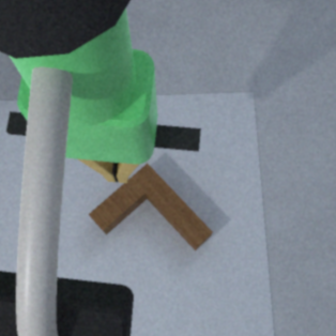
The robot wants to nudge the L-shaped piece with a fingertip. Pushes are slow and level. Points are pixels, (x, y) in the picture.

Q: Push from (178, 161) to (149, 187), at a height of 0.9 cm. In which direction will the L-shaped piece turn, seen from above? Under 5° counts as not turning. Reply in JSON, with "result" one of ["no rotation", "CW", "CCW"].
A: {"result": "CCW"}
